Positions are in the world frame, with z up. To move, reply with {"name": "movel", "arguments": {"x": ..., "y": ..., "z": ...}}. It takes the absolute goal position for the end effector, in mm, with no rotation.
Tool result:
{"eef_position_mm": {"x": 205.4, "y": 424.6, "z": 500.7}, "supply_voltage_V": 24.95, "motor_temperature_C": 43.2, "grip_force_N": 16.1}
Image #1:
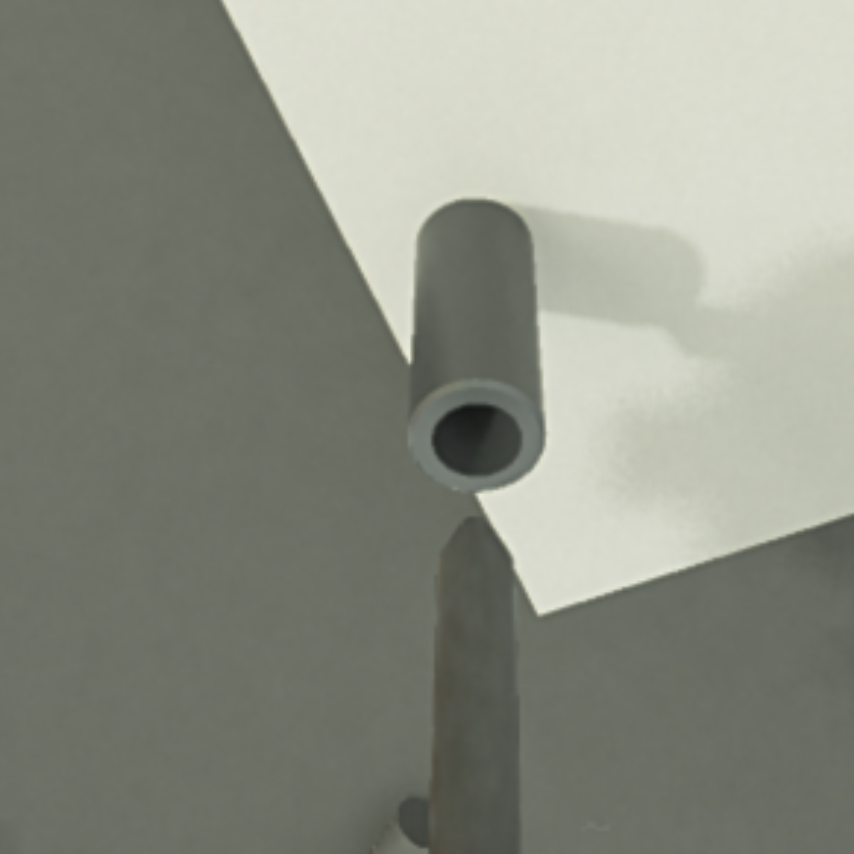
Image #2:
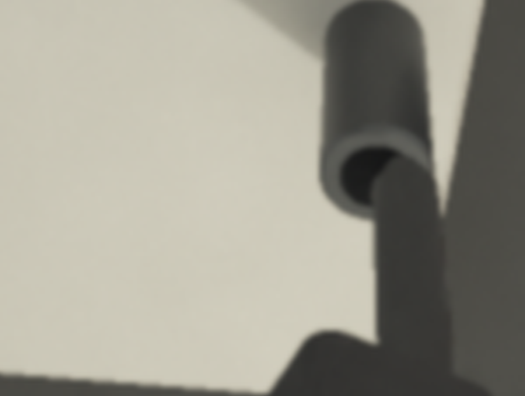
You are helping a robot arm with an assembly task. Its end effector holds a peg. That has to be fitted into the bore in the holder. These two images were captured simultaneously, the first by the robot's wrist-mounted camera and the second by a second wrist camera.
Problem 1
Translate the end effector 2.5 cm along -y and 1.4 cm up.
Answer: {"name": "movel", "arguments": {"x": 205.4, "y": 399.6, "z": 514.7}}
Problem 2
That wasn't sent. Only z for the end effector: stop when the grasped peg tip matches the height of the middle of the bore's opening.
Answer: {"name": "movel", "arguments": {"x": 205.4, "y": 424.6, "z": 496.6}}
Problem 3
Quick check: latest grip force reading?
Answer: 16.1 N
